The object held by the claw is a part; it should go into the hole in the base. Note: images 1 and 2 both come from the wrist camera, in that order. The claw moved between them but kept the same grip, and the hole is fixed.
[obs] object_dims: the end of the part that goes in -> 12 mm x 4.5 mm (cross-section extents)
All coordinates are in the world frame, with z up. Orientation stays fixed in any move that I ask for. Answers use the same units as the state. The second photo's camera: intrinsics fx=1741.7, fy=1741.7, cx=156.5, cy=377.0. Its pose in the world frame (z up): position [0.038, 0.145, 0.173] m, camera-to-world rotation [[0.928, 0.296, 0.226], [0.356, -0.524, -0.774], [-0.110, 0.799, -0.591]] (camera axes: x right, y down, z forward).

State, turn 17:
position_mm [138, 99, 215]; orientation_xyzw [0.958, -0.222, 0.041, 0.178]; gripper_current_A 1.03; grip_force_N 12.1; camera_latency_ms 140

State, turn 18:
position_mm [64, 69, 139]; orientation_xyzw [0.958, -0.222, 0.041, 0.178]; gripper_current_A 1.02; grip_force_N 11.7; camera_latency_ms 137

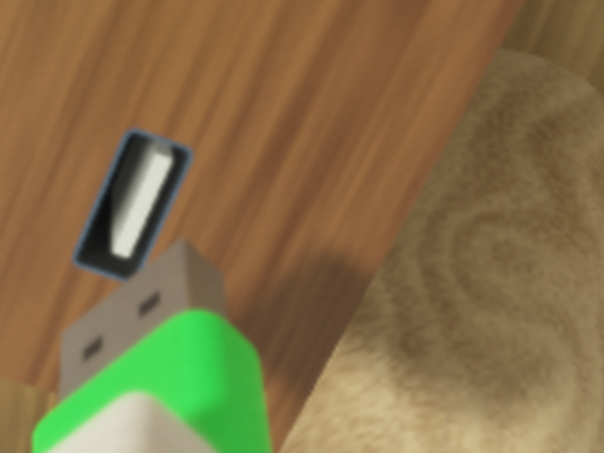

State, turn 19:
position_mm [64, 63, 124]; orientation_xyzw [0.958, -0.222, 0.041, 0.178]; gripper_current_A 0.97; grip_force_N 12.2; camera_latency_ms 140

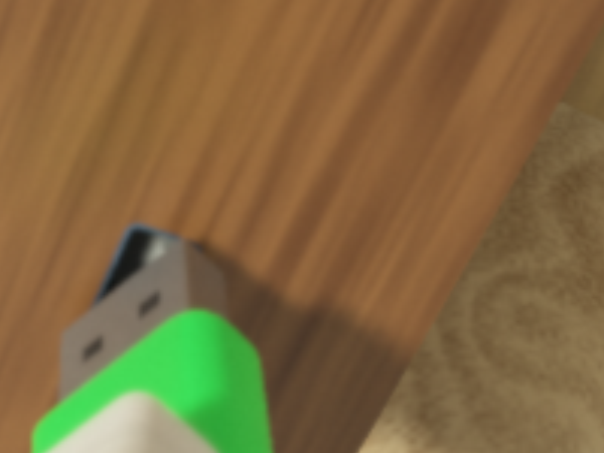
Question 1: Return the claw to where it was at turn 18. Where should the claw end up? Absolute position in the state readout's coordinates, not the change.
[64, 69, 139]
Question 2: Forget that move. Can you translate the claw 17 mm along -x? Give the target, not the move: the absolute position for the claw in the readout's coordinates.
[47, 63, 124]
